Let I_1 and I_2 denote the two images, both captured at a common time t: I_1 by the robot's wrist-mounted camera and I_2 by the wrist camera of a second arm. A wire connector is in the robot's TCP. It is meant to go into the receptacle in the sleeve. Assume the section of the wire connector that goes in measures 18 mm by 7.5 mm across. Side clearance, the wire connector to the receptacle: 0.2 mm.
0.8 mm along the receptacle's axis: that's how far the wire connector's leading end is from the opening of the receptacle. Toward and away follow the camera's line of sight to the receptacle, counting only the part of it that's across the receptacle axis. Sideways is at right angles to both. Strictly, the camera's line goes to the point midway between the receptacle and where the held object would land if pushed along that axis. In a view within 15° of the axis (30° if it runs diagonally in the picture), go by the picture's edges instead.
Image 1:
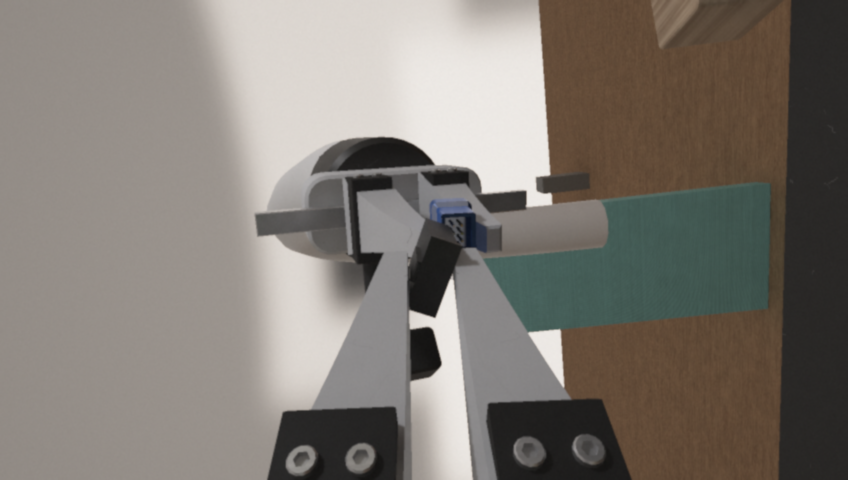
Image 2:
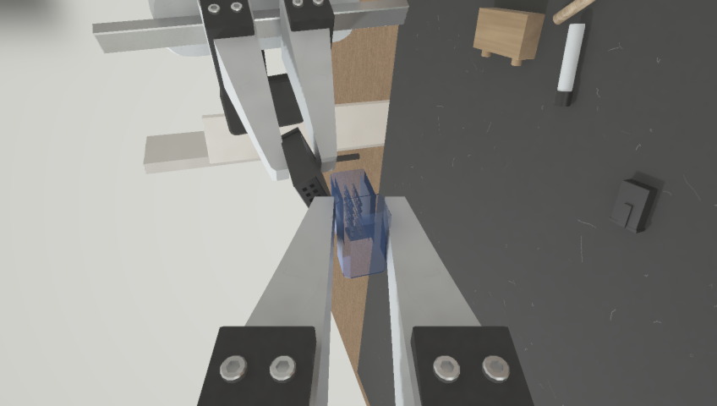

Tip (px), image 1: (427, 249)
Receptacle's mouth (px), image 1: (459, 246)
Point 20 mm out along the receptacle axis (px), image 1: (470, 264)
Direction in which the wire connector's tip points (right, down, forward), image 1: [-0.03, -0.23, 0.97]
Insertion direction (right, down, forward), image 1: [-0.07, -0.22, 0.97]
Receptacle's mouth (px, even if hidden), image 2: (347, 197)
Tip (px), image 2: (316, 200)
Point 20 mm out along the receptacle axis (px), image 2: (334, 163)
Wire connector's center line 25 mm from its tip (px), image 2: (302, 158)
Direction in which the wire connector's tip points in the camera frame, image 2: [0.28, 0.62, -0.73]
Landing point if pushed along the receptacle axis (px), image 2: (317, 202)
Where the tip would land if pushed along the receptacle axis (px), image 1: (427, 248)
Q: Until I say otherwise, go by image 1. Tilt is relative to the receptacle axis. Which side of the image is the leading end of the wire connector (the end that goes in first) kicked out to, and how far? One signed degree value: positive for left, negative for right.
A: -2.0°
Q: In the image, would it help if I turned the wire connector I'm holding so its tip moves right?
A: No
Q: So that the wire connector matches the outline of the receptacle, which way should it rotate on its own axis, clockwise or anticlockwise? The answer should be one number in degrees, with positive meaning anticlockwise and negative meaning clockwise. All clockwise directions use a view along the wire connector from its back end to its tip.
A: 21.4
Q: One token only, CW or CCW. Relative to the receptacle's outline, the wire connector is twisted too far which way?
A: CW
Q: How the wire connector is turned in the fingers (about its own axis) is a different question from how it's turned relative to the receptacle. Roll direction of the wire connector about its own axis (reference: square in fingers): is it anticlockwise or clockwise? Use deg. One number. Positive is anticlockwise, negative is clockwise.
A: -21.6
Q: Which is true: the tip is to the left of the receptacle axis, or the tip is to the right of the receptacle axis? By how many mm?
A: Left, 8.9 mm
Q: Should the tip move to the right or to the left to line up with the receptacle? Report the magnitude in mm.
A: Right, 8.9 mm
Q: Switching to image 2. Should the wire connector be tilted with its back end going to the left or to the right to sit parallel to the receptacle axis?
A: Right
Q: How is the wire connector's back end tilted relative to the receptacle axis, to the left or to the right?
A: Left
